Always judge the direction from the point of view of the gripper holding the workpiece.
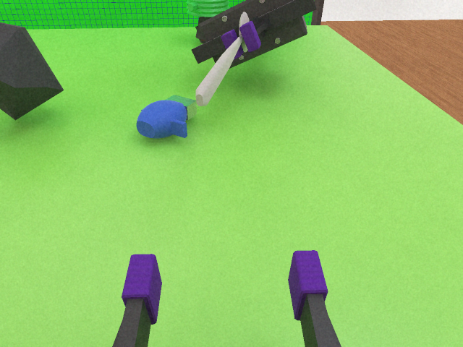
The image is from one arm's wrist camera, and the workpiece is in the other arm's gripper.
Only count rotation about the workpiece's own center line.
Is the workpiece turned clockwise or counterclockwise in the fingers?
Counterclockwise

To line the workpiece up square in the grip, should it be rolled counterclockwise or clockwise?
Clockwise

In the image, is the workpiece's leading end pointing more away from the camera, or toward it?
Toward
